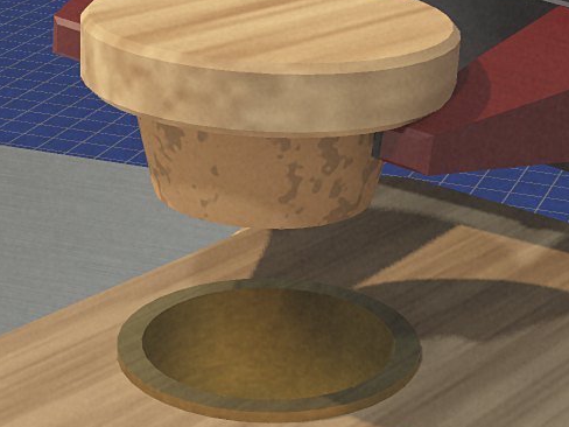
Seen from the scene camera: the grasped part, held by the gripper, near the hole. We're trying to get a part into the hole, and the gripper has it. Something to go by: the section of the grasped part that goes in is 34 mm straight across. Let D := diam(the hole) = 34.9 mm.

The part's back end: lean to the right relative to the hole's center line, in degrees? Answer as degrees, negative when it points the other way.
2

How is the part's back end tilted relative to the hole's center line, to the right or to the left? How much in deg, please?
2° right
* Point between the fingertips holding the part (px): [226, 92]

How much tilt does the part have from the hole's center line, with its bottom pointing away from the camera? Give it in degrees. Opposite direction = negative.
-1

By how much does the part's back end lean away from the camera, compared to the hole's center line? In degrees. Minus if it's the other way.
1
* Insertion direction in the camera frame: [-0.02, 0.89, 0.46]
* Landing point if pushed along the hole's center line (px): [261, 338]
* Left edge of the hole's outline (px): [142, 337]
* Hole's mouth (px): [268, 339]
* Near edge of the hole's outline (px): [268, 399]
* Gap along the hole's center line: 22 mm
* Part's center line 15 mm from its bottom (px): [268, 77]
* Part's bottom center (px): [263, 189]
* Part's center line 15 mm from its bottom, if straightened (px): [264, 78]
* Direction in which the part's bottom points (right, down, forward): [-0.05, 0.90, 0.44]
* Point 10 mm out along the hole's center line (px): [269, 273]
